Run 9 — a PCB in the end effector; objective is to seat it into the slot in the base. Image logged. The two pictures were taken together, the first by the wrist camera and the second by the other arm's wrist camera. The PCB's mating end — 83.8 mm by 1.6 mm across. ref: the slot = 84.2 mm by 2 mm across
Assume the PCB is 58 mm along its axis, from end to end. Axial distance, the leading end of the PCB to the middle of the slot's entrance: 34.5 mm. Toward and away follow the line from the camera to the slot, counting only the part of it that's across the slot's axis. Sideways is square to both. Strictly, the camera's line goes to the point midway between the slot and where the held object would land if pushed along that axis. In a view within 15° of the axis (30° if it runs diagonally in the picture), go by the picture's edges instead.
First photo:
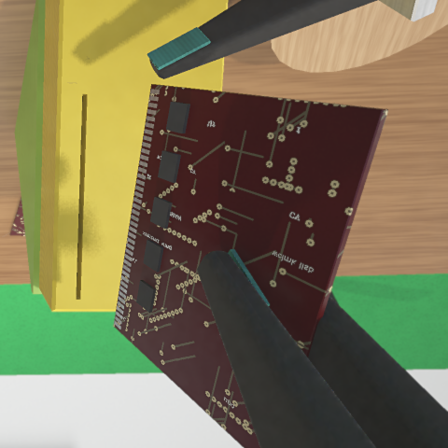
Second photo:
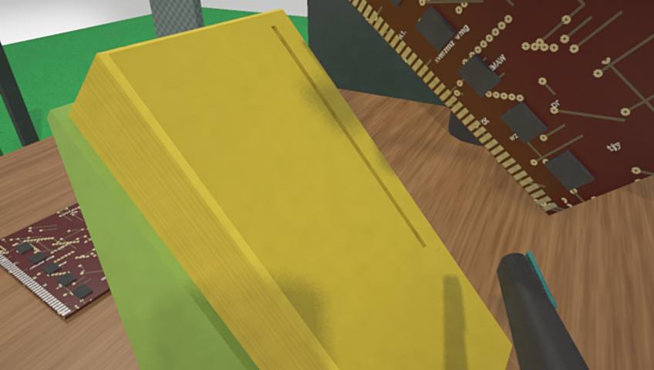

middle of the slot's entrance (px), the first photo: [81, 199]
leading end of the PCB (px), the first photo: [132, 215]
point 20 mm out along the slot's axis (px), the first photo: [97, 207]
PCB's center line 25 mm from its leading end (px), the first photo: [192, 247]
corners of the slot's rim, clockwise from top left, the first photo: [82, 98], [87, 98], [80, 295], [76, 295]
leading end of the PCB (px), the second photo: [431, 87]
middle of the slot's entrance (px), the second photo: [351, 139]
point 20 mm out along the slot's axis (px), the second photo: [399, 108]
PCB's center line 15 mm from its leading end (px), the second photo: [468, 47]
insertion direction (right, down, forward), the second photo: [-0.63, 0.37, 0.69]
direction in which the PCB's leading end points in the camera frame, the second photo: [-0.32, 0.36, 0.87]
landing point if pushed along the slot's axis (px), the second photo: [340, 147]
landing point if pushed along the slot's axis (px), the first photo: [97, 200]
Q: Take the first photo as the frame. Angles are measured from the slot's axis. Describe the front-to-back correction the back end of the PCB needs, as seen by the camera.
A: Leaning toward the camera
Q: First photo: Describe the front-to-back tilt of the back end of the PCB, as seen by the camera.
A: Leaning away from the camera
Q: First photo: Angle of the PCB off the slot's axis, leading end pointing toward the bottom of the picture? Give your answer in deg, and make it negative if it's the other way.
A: -3
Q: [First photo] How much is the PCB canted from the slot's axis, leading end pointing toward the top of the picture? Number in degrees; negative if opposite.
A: +3
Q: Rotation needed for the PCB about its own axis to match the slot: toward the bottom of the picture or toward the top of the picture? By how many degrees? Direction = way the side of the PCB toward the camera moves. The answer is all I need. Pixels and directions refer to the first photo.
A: 0 degrees
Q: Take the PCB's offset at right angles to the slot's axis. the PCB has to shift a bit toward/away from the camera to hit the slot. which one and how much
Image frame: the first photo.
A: toward, 6.1 mm
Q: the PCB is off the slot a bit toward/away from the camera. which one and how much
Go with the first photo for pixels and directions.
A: away, 6.1 mm
